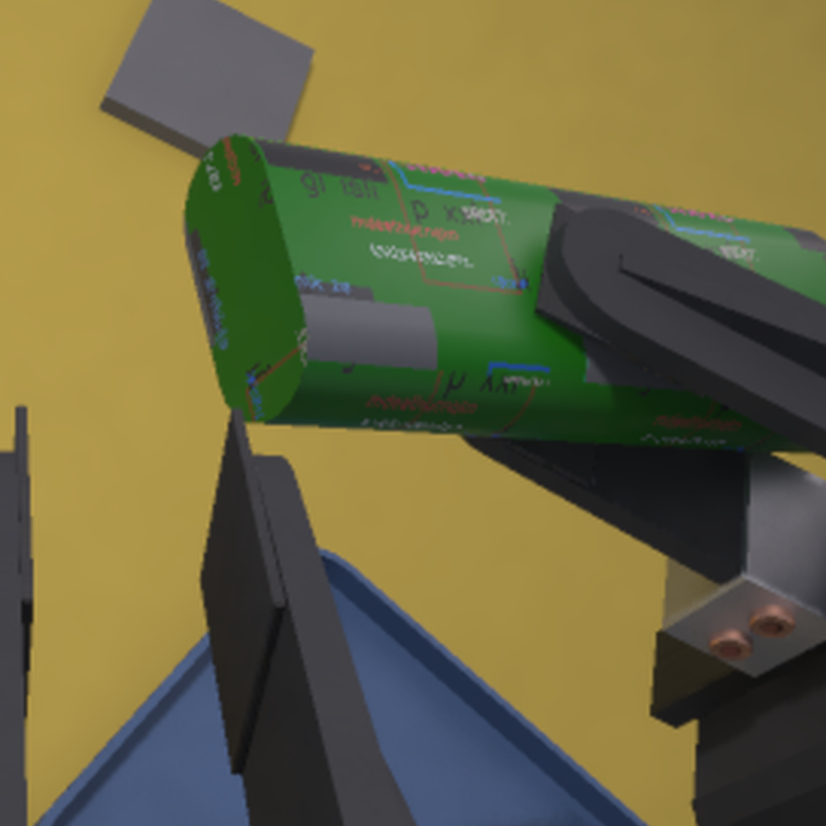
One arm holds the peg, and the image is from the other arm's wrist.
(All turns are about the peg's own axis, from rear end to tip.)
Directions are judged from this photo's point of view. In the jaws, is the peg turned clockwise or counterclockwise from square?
Clockwise
